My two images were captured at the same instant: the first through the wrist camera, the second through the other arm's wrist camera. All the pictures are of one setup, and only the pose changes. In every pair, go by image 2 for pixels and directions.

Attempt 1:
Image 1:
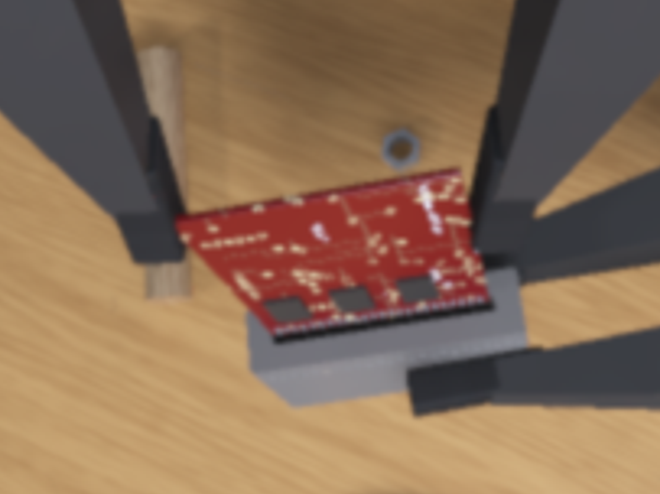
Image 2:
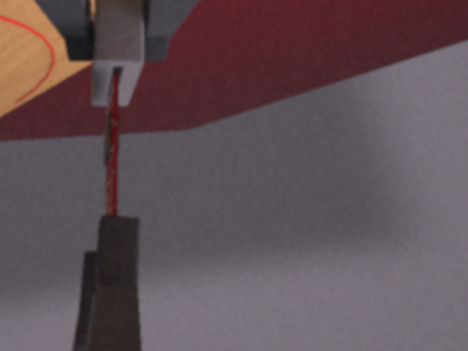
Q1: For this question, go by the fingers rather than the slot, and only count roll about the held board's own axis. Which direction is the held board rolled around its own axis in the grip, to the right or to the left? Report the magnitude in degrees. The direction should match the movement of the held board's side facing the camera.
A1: left, 4°

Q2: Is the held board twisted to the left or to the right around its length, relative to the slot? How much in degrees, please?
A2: 0°
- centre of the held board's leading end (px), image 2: [111, 93]

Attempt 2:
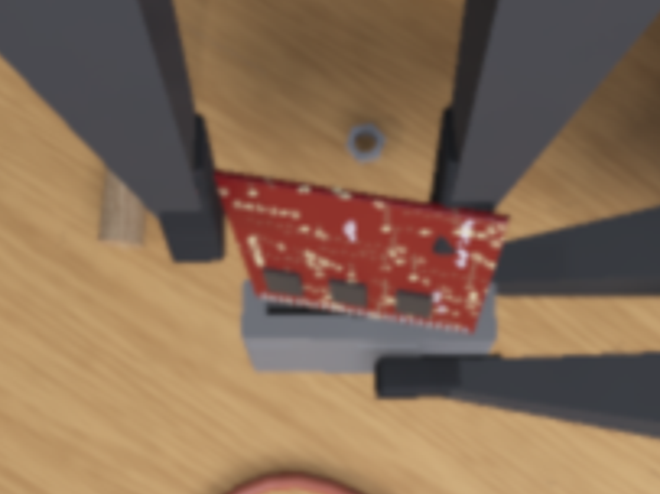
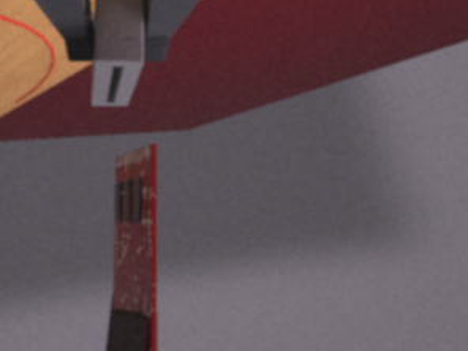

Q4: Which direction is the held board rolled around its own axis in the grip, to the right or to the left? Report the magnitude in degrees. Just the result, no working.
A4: right, 13°

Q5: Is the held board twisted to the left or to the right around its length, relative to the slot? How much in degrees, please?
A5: right, 10°
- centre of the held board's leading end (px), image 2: [133, 151]

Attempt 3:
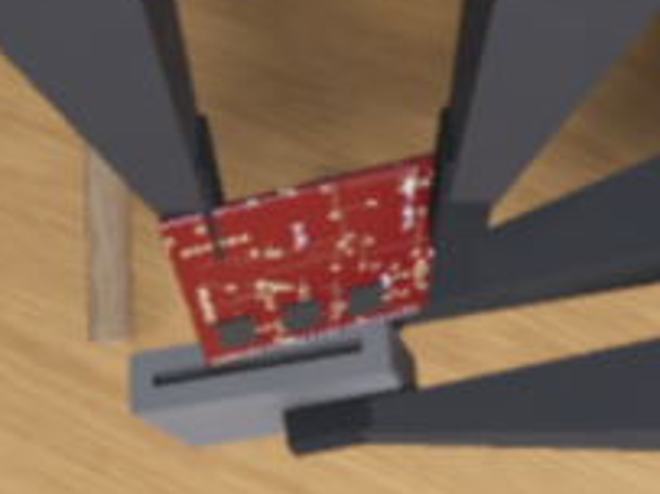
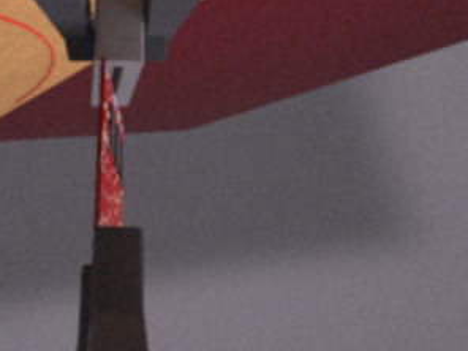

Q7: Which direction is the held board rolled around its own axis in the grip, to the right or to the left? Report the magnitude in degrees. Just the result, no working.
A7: left, 14°

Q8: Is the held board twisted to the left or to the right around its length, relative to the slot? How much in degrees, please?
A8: left, 10°
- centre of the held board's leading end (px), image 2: [113, 96]
